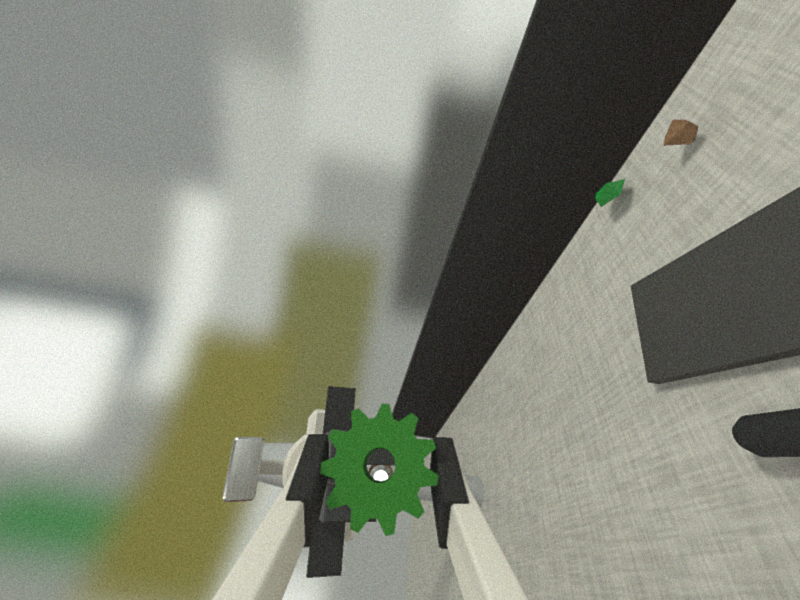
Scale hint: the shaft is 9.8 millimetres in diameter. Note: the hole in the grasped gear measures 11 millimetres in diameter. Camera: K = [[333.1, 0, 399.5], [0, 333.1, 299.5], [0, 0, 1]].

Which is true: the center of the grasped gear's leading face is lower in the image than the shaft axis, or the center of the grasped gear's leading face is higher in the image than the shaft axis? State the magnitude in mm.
higher, 5.2 mm
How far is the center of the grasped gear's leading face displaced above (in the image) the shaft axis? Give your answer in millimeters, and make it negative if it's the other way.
+5.2
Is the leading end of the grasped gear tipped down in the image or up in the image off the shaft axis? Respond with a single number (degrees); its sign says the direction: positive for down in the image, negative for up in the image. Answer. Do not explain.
-1
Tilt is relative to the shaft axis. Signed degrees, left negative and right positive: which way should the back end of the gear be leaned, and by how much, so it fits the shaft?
+3°
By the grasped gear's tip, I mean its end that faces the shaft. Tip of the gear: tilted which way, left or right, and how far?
3° to the right
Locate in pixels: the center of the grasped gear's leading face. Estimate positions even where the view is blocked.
(381, 464)
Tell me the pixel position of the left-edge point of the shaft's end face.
(373, 478)
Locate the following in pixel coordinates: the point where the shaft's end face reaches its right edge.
(387, 478)
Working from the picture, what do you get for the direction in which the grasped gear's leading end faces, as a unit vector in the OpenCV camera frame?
[-0.01, 0.43, 0.90]
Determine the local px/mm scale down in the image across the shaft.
2.7
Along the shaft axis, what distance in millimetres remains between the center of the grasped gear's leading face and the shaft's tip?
Can't tell exactly when looking along the axis: probably 3 to 20 mm. A side view would help.
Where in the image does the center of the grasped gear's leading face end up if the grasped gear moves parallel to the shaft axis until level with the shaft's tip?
(381, 464)
